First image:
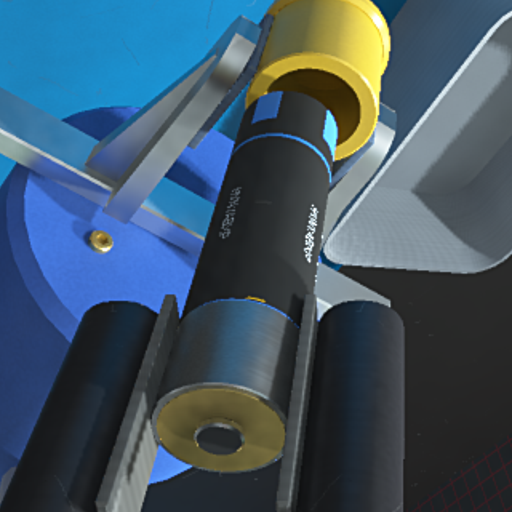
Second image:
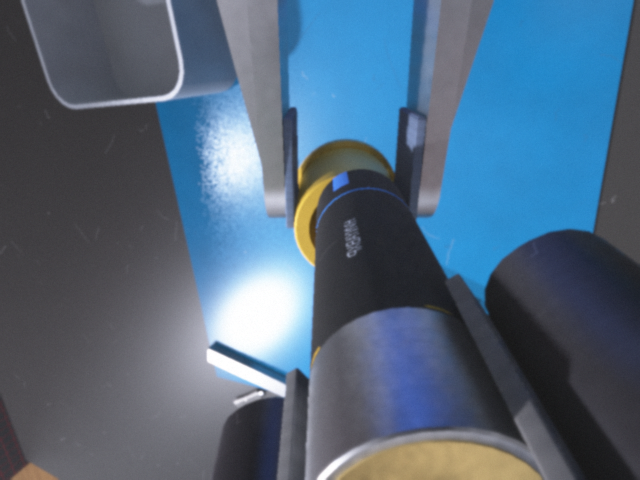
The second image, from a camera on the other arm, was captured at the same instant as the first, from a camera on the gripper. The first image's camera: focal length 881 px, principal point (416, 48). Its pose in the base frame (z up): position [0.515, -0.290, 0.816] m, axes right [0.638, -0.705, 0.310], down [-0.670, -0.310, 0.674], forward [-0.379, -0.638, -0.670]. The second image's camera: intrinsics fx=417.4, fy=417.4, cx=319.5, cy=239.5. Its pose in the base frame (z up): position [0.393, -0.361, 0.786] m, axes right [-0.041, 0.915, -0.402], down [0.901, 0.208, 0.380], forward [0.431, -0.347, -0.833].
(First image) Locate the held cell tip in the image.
(289, 129)
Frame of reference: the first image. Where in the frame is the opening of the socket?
(311, 110)
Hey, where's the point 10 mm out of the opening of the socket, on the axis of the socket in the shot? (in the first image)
(306, 141)
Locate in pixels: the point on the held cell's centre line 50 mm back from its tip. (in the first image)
(242, 338)
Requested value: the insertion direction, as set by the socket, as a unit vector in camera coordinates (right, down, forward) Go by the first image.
[0.00, -0.49, 0.87]
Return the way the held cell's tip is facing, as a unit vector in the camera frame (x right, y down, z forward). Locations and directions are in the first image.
[0.01, -0.52, 0.86]
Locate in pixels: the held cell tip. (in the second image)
(359, 210)
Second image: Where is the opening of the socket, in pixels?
(351, 229)
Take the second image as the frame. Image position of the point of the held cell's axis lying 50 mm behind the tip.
(398, 376)
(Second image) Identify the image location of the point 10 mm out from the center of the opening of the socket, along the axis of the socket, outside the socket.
(354, 249)
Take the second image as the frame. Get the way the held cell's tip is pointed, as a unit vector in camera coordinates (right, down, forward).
[0.01, -0.41, 0.91]
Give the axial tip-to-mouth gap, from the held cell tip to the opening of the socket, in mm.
1.7 mm
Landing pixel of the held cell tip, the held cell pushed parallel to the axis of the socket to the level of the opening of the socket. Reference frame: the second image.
(359, 207)
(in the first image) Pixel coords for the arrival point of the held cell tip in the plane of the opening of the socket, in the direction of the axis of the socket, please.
(290, 124)
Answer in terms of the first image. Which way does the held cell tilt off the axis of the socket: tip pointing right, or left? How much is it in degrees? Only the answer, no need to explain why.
0°
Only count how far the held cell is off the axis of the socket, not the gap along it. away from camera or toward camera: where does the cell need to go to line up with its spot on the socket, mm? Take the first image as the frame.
toward camera, 4.1 mm
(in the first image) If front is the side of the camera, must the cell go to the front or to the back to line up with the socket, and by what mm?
To the front, 4.1 mm.
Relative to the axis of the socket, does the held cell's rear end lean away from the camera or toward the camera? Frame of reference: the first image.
away
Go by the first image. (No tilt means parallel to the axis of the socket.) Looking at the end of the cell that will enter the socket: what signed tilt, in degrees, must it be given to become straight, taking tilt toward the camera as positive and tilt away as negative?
-2°
